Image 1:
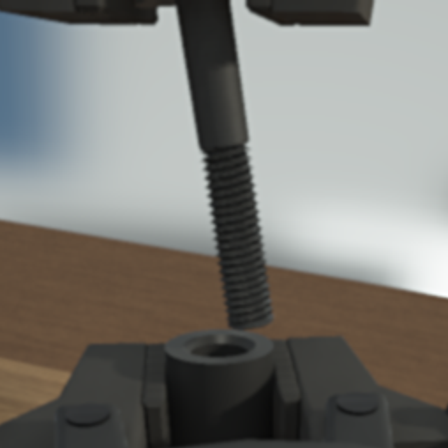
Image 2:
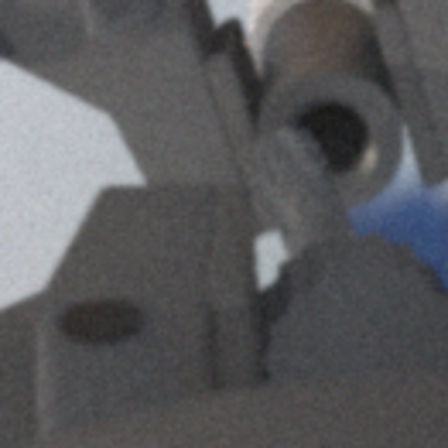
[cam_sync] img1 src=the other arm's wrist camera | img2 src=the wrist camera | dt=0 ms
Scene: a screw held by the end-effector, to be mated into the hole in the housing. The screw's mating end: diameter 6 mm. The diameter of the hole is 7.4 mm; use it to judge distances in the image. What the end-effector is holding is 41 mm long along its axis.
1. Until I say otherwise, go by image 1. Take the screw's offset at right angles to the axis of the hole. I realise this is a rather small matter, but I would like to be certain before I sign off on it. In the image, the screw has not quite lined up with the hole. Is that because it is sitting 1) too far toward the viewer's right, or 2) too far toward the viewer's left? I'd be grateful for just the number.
1
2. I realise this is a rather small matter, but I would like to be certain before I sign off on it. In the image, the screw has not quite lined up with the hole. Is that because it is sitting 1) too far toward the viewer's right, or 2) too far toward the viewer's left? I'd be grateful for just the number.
1
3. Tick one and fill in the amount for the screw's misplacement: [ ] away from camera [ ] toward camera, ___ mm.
Toward camera, 0.9 mm
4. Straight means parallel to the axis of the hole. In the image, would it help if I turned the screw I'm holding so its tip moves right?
No
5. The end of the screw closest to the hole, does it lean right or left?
It leans right.
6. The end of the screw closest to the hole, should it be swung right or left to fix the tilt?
It should be swung left.
